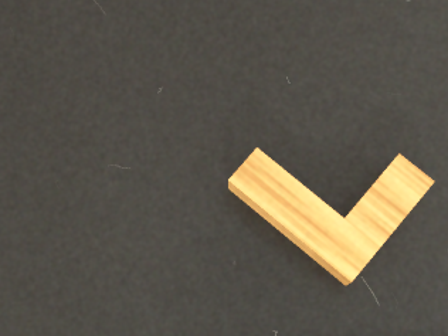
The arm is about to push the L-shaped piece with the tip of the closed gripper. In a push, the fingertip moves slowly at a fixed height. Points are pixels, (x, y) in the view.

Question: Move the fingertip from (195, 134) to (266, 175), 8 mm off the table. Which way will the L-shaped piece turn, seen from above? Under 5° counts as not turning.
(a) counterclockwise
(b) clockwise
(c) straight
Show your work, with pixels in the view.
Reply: In the view, it goes mostly right.
The center of mass is at (331, 212).
The push's line passes through the center of mass.
Pushing right, through the center of mass, slides it with almost no turn.
Answer: c
